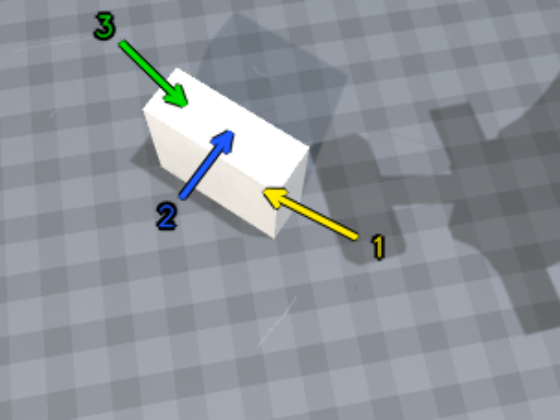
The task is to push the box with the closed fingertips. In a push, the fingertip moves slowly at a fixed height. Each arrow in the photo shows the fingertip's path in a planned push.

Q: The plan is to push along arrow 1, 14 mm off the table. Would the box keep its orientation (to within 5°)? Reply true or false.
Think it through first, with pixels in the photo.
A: The push goes from [355, 236] to [267, 192].
In the photo, it goes mostly left.
The center of mass is at [228, 158]. Projected to the push's height, it's at [229, 173].
The push's line passes through the center of mass.
Pushing left, through the center of mass, slides it with almost no turn.
Answer: true
